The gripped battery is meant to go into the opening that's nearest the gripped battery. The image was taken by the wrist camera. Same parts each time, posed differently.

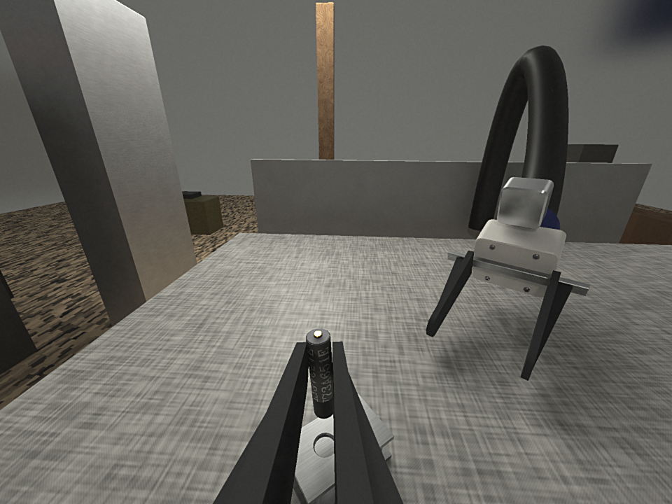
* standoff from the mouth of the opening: 22 mm

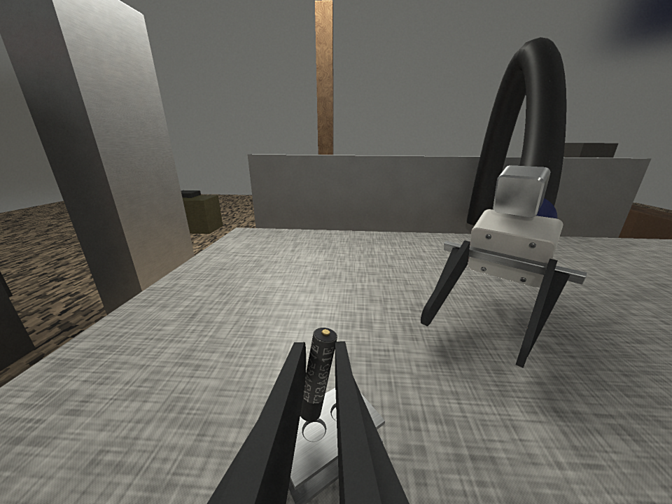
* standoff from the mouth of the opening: 13 mm

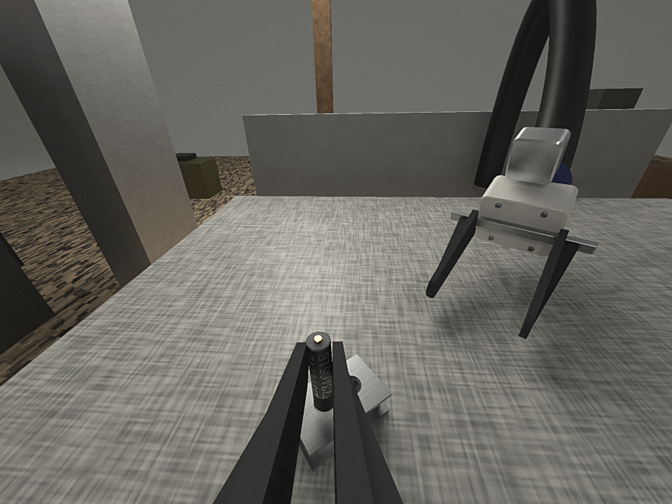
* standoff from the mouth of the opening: 8 mm

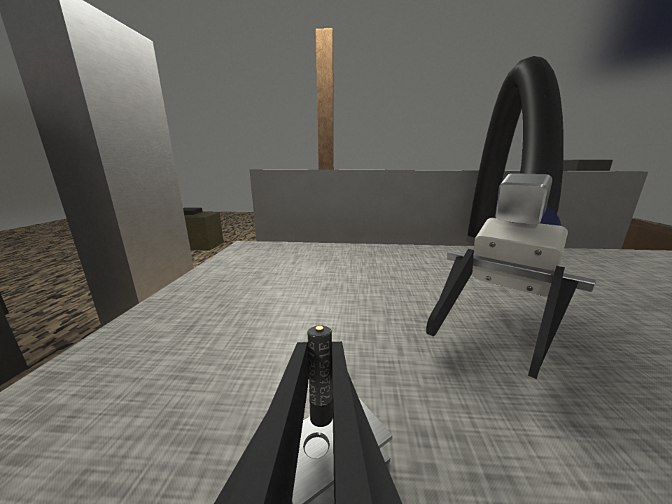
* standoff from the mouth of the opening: 11 mm
